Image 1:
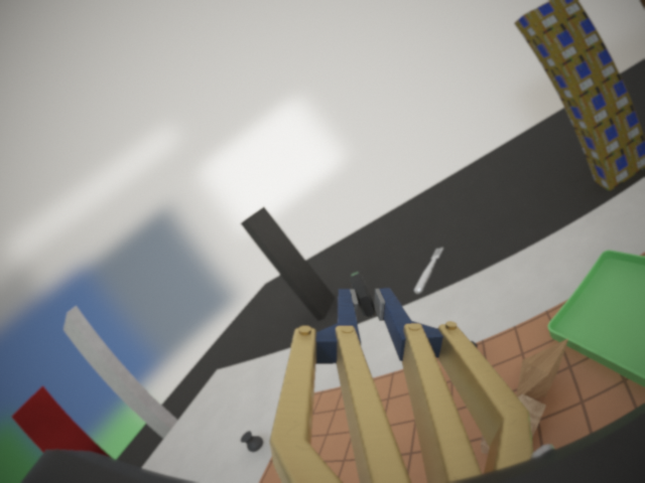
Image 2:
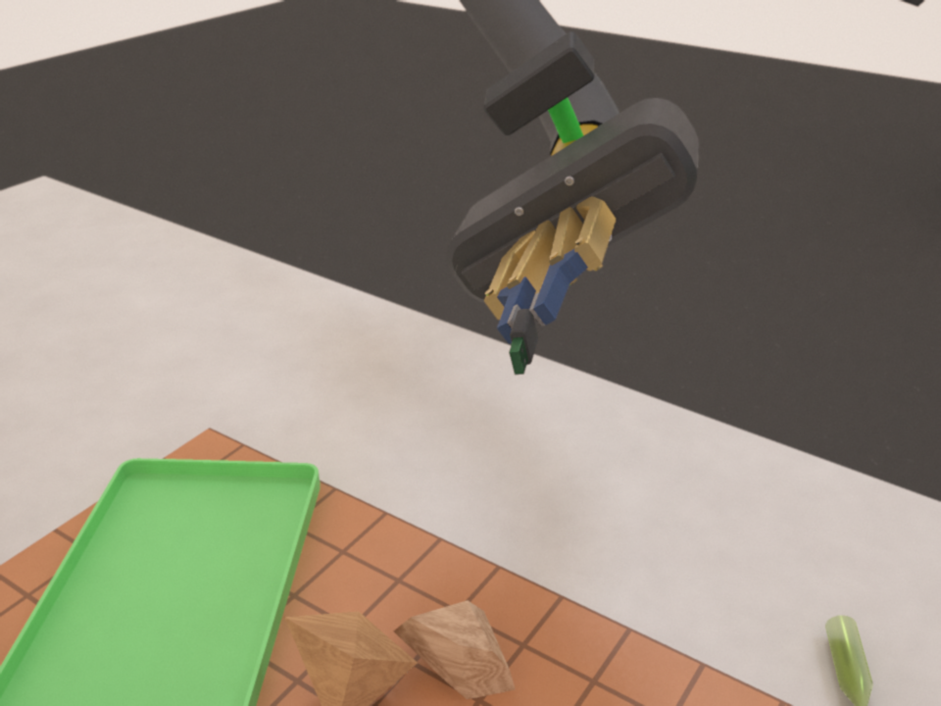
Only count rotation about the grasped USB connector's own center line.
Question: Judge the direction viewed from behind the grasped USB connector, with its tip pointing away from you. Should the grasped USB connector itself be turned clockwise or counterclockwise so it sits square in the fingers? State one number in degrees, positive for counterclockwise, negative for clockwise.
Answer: -23

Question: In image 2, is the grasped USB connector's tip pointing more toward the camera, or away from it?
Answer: Toward
